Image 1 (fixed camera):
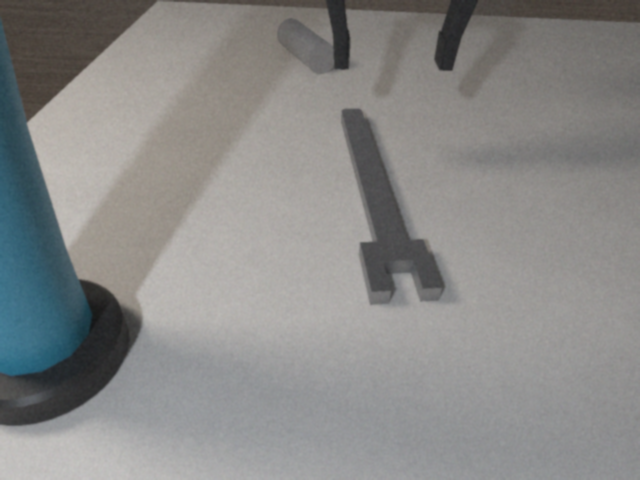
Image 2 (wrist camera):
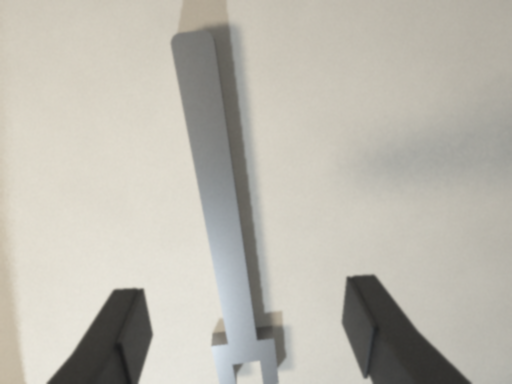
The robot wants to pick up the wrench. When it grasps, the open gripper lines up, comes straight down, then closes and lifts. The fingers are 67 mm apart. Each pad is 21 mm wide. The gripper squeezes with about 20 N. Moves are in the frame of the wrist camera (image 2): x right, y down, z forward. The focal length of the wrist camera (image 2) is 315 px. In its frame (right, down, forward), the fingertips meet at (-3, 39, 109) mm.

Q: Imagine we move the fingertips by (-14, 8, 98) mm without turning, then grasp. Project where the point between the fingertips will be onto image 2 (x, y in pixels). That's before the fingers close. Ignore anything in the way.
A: (229, 263)

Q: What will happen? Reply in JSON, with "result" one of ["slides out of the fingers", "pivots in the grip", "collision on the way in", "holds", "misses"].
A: {"result": "holds"}
